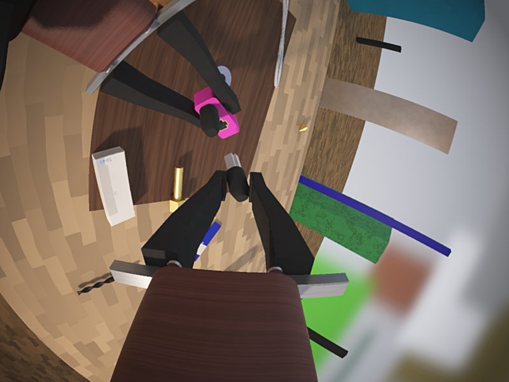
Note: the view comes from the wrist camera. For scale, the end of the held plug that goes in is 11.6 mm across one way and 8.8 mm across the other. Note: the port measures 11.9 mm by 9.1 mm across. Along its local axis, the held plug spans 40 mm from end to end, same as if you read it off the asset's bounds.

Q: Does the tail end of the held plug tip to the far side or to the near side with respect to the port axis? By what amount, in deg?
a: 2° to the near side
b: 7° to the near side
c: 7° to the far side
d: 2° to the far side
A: b

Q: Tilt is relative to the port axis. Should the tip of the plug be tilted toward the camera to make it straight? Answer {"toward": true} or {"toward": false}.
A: {"toward": true}

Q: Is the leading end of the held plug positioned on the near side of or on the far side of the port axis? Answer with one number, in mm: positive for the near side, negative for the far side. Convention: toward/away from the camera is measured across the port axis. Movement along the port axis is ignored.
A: -8

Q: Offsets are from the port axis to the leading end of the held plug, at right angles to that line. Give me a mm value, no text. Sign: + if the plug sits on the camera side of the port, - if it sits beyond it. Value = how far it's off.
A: -8

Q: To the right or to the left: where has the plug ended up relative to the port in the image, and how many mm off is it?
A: To the right, 3 mm

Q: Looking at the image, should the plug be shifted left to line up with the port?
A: Yes

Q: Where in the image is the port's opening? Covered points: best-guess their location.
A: (220, 125)

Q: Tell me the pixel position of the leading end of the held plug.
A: (230, 158)

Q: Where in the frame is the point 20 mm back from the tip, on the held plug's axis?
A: (236, 177)

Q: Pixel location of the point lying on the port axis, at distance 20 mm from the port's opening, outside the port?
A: (224, 142)

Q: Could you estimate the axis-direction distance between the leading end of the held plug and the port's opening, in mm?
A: 31

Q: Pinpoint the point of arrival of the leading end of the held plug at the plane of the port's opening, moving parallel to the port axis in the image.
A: (225, 130)

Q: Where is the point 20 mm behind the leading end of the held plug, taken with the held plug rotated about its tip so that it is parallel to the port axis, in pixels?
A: (235, 179)
